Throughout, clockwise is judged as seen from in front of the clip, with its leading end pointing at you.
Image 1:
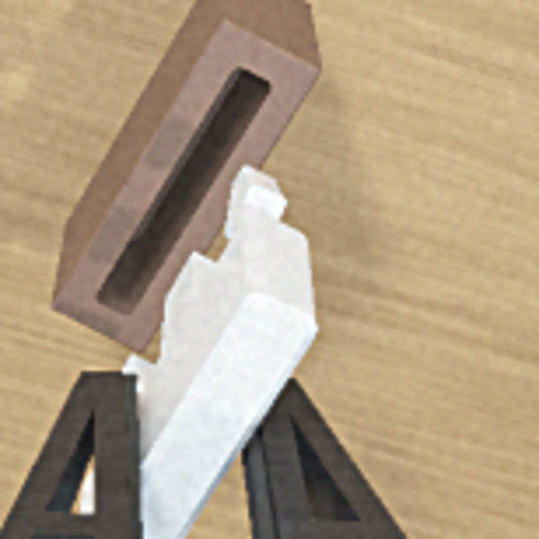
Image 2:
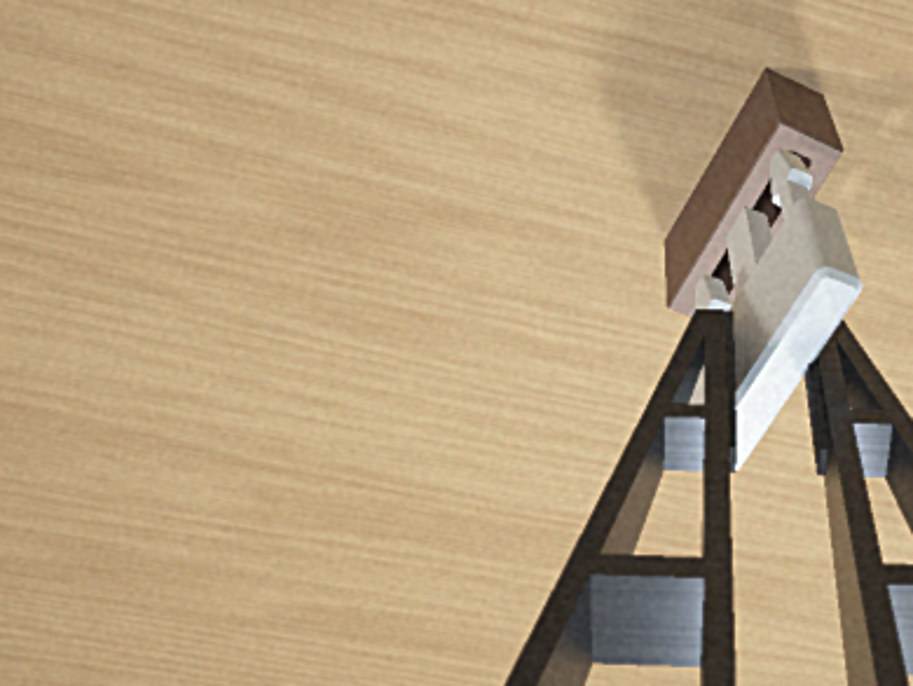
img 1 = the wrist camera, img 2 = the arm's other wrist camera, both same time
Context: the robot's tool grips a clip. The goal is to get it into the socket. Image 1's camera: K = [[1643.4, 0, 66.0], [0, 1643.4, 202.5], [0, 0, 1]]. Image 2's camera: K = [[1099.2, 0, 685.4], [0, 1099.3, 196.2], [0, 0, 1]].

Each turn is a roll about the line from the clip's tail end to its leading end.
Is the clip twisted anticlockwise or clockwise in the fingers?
anticlockwise
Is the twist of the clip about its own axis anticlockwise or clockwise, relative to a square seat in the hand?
anticlockwise
